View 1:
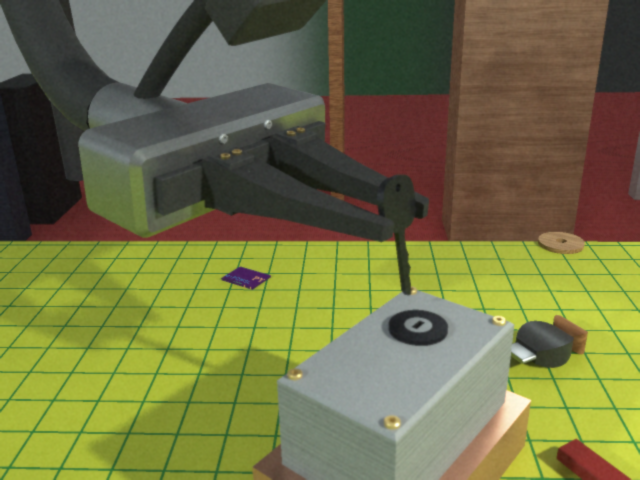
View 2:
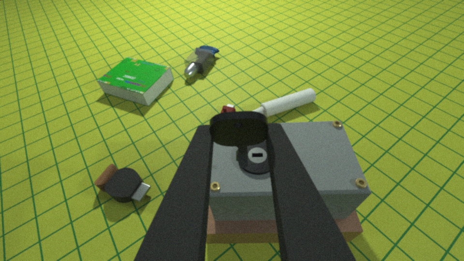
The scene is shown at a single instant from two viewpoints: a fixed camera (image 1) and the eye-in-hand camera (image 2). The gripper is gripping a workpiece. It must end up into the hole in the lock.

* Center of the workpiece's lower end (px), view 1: [408, 294]
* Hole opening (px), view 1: [418, 324]
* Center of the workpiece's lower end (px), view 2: [242, 166]
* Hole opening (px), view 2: [257, 155]
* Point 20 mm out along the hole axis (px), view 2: [258, 137]
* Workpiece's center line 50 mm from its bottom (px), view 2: [238, 126]
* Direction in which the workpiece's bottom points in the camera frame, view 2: [0.07, 0.49, 0.87]
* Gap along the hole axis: 7 mm
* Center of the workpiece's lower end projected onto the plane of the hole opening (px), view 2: [242, 171]
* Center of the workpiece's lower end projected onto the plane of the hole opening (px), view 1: [407, 307]
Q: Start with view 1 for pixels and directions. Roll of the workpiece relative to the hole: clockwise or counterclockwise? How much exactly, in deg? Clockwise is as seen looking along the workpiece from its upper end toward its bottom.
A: 0 degrees
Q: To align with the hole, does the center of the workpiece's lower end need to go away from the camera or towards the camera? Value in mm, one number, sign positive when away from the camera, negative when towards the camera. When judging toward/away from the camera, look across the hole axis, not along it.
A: -16
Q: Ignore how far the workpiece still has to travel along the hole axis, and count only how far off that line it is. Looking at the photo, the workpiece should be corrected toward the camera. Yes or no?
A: Yes
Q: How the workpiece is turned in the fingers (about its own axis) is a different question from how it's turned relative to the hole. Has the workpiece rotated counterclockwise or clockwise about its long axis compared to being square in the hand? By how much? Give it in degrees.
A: 0 degrees
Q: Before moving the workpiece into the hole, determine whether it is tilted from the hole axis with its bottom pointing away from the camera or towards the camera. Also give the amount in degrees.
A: Towards, 7 degrees
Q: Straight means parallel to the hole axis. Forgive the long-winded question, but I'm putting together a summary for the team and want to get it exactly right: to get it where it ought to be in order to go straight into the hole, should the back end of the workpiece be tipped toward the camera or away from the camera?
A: Toward
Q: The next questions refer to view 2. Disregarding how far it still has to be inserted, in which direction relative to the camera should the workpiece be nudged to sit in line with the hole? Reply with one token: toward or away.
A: away
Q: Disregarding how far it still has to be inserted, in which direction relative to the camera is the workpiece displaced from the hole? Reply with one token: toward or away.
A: toward
